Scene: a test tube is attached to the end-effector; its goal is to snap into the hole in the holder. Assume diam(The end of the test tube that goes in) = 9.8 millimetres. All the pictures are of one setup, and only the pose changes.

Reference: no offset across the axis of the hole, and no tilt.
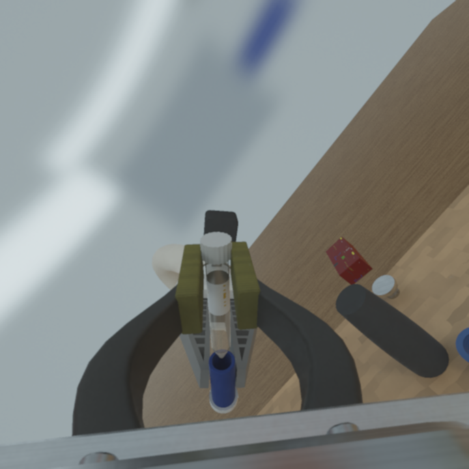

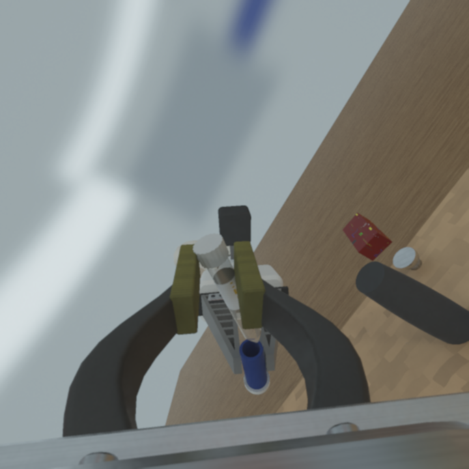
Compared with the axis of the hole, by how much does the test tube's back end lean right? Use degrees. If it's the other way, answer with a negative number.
-10.3
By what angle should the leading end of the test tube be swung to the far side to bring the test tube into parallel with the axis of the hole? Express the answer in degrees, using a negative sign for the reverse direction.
-2.9
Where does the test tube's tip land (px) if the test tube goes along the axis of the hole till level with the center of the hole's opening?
(258, 353)
